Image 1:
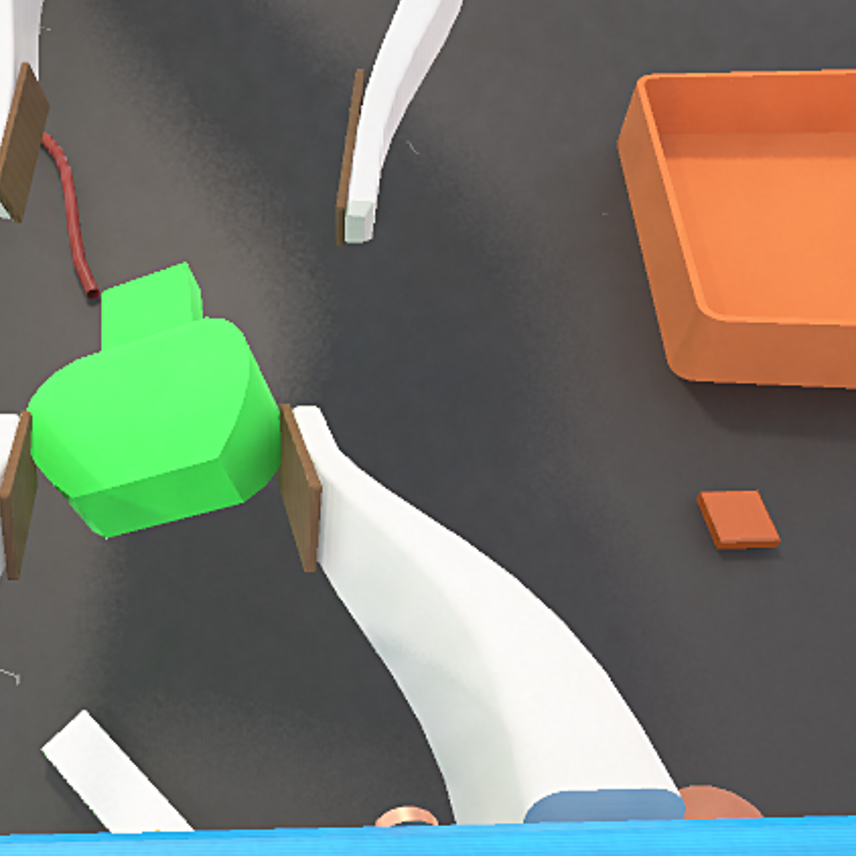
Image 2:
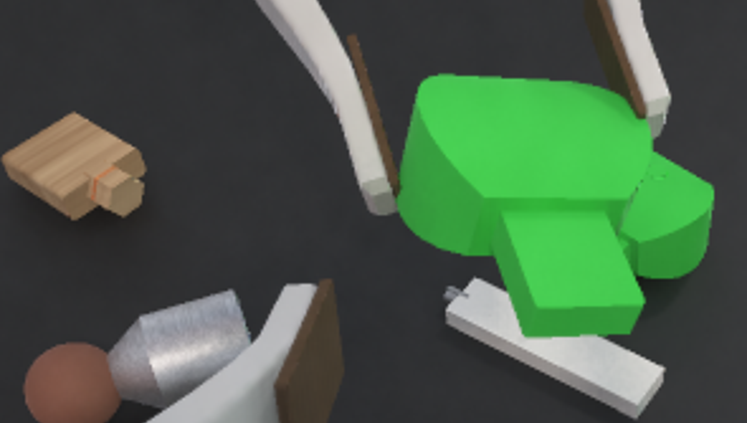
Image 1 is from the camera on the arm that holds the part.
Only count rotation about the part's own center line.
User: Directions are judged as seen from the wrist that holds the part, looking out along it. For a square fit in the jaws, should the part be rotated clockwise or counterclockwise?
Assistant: clockwise

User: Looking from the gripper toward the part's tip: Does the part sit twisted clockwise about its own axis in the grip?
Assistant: no

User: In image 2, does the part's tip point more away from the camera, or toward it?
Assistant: toward

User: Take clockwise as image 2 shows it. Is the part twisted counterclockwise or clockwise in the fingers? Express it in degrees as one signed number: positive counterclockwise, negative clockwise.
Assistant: -22
